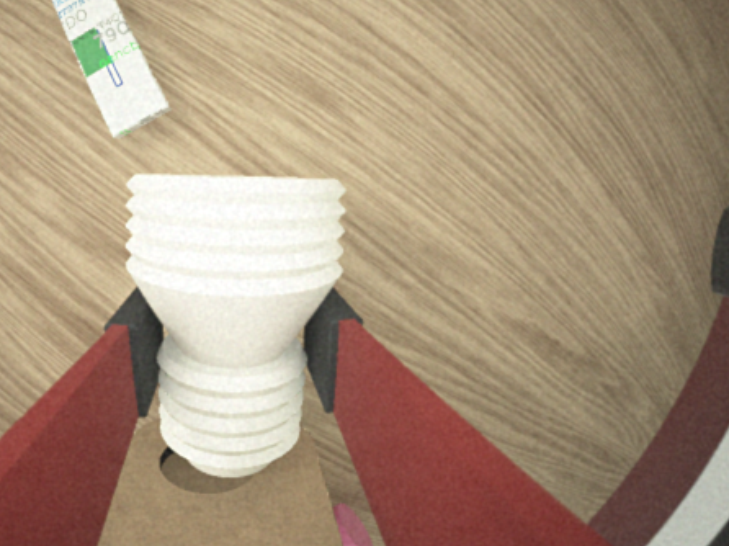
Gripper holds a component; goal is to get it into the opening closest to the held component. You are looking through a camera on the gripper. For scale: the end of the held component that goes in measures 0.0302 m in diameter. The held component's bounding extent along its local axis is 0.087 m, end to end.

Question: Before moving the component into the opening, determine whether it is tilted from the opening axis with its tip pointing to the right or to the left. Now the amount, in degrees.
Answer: left, 1°
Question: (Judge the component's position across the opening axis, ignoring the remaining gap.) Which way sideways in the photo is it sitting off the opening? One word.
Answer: right
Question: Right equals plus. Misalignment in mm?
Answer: 7.0 mm
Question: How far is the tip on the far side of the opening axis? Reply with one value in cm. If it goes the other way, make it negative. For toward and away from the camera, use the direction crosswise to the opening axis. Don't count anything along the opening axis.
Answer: -0.19
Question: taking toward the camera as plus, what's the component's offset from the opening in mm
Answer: +1.9 mm
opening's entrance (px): (208, 461)
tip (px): (229, 448)
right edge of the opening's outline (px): (257, 459)
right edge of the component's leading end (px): (274, 447)
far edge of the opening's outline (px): (208, 433)
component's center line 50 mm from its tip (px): (233, 310)
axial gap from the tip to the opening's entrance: 0.73 cm
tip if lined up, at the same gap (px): (207, 445)
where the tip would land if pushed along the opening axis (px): (229, 464)
